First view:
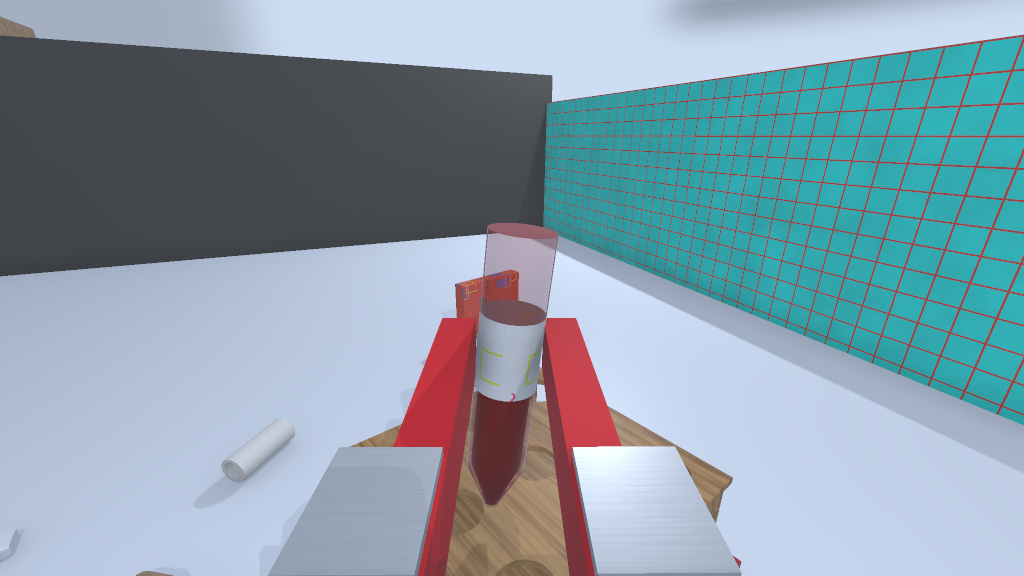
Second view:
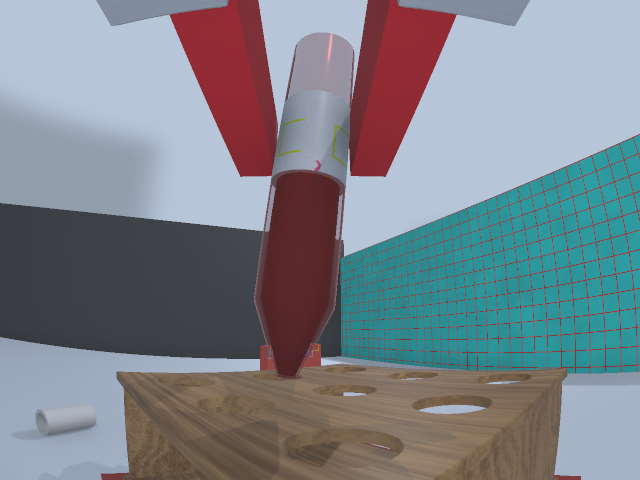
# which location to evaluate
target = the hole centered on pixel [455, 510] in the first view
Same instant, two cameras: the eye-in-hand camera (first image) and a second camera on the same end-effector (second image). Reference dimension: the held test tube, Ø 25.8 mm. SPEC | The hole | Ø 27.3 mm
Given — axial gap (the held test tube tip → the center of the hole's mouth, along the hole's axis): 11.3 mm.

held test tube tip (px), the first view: (491, 501)
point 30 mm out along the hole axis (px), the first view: (452, 461)
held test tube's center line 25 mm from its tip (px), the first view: (496, 458)
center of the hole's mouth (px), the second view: (235, 404)
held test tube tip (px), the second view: (286, 376)
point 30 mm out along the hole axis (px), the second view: (236, 317)
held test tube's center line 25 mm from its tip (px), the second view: (294, 299)
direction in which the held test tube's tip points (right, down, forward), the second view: [-0.10, 0.96, -0.25]
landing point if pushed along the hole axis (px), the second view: (286, 411)
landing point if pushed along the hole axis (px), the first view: (491, 519)
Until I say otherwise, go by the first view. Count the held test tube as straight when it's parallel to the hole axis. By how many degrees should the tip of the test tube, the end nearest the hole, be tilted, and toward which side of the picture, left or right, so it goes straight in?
6° to the right
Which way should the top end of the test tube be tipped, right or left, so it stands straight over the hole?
It should be tipped left.
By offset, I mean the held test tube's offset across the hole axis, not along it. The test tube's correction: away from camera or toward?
Away from the camera.
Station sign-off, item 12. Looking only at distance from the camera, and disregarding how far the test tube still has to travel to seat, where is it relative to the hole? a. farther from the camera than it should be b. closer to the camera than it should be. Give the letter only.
b
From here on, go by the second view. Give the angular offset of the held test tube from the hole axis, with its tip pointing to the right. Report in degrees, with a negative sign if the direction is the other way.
-6
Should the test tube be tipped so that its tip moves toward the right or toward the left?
Its tip should move toward the right.
